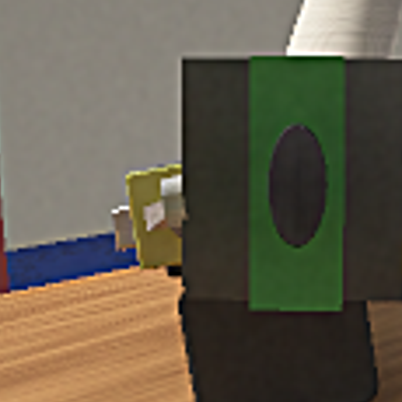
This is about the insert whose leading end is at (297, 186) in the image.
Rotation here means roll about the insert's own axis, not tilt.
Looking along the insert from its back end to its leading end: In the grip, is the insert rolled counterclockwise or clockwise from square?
counterclockwise
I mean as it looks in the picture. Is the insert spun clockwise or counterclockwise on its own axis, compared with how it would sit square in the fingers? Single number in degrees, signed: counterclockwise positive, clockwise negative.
-10
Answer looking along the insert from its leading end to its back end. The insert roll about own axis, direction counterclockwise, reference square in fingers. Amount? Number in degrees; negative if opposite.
-10
